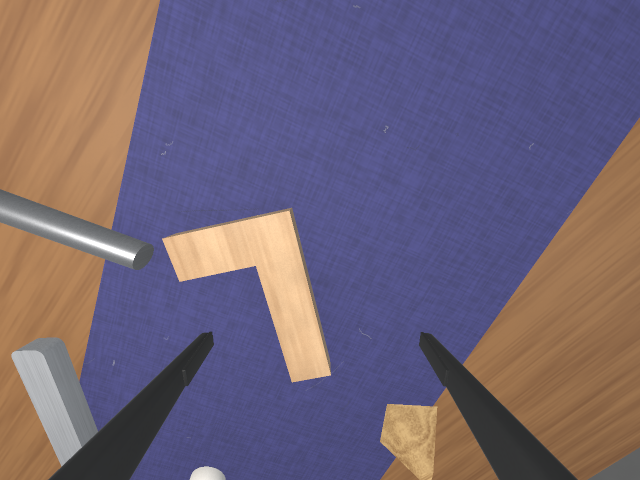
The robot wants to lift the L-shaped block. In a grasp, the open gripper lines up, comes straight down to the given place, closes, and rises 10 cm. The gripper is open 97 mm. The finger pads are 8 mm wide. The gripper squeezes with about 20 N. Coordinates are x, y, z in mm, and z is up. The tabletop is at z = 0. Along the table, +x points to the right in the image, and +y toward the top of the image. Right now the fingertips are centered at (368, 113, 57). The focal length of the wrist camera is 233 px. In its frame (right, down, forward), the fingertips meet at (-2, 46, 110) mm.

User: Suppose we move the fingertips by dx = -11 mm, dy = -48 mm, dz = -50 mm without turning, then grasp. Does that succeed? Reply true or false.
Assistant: true

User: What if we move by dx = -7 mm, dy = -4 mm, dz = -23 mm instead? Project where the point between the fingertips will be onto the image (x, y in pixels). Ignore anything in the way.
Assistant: (305, 316)

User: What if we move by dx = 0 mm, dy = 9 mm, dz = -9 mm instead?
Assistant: (316, 310)
